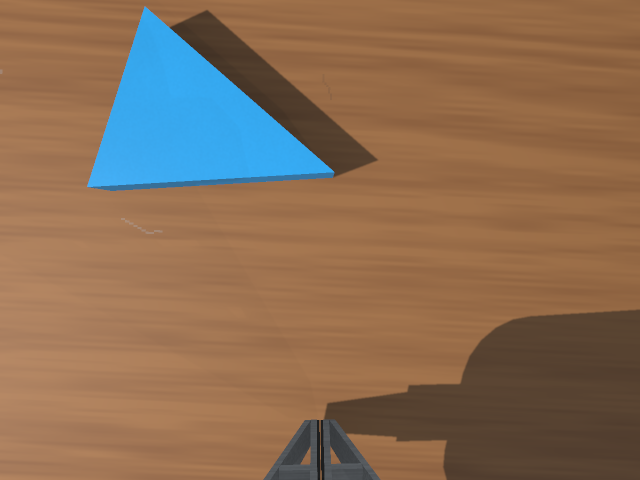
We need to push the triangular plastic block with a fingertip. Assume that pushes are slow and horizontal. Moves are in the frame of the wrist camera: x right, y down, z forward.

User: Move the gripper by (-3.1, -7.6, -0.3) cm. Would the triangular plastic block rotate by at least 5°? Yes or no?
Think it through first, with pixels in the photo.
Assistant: The push goes from (320, 432) to (200, 145).
In the photo, it goes mostly up.
The center of mass is at (196, 128).
The push's line passes through the center of mass.
Pushing up, through the center of mass, slides it with almost no turn.
Answer: No
